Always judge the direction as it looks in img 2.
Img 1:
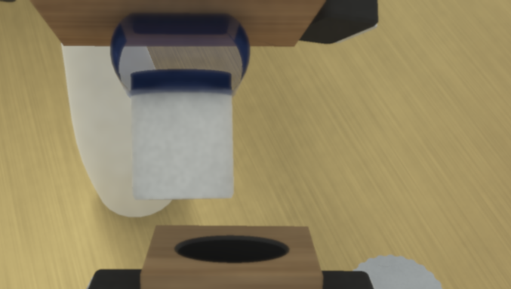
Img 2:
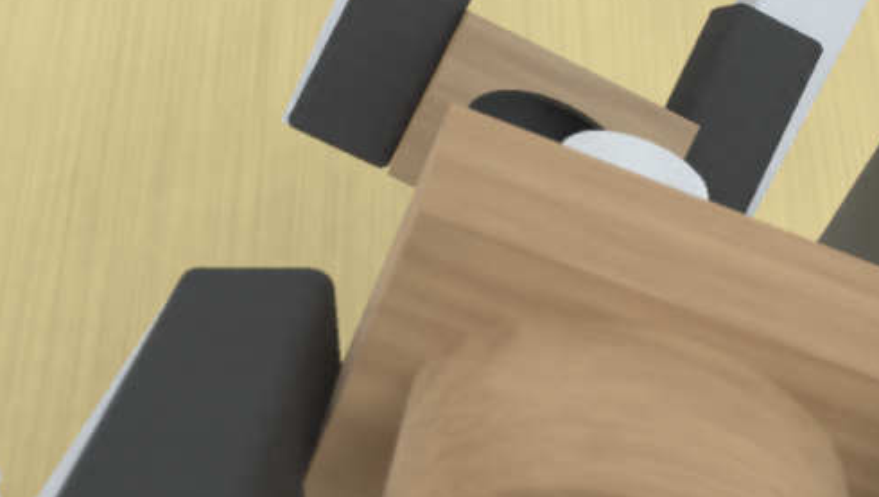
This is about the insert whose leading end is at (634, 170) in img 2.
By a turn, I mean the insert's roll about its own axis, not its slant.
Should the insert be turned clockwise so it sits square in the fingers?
No
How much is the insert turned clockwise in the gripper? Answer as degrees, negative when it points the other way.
23
